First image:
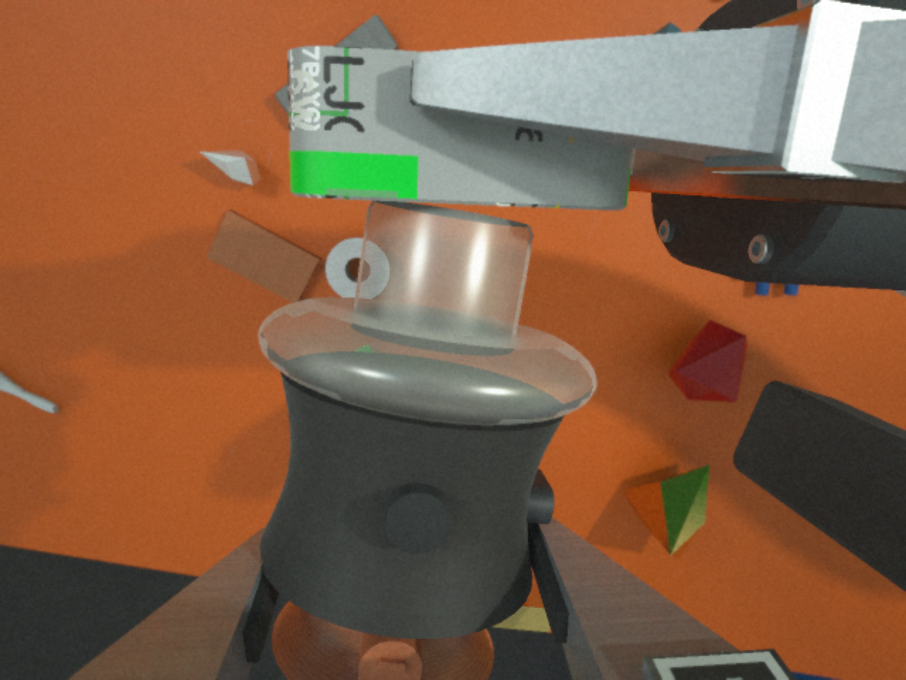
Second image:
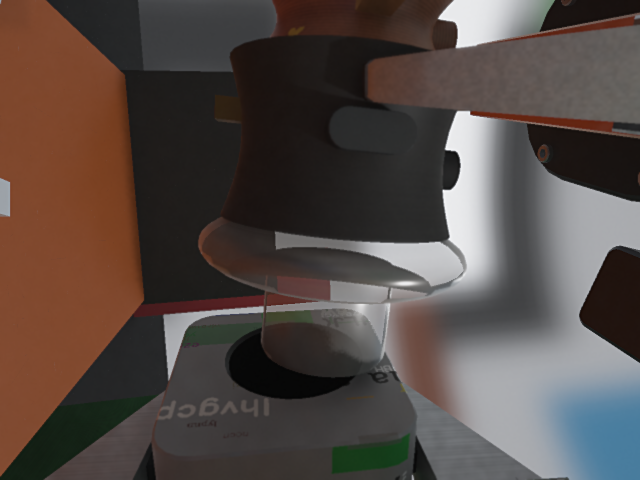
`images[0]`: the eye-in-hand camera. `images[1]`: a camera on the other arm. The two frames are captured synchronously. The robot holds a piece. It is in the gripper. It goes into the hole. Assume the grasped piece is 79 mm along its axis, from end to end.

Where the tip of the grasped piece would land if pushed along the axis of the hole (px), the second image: [322, 357]
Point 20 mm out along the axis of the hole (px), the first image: [435, 307]
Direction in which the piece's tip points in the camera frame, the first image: [0.16, -0.98, -0.14]
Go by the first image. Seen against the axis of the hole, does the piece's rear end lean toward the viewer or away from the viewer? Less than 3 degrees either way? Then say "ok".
Toward
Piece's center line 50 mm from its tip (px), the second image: [343, 130]
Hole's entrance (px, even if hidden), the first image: [439, 198]
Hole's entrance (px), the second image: [294, 354]
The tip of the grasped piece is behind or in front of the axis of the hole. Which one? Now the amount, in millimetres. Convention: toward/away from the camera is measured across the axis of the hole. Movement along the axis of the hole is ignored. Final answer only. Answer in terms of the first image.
In front, 6.2 mm
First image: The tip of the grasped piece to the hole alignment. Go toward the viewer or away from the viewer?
Away
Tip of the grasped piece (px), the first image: [452, 214]
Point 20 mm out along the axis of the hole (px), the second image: [293, 276]
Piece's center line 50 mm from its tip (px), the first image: [408, 490]
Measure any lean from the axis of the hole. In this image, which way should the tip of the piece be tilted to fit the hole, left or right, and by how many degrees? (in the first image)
Left, 7 degrees
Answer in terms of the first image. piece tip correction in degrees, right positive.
-7
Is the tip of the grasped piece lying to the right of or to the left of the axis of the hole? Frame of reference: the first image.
Right
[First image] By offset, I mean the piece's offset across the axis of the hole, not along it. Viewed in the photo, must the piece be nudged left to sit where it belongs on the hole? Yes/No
Yes
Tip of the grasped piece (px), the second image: [322, 349]
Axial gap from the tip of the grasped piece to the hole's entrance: 2.3 mm
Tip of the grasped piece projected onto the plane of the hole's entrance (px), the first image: [452, 200]
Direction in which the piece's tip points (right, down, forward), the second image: [-0.09, 0.98, 0.15]
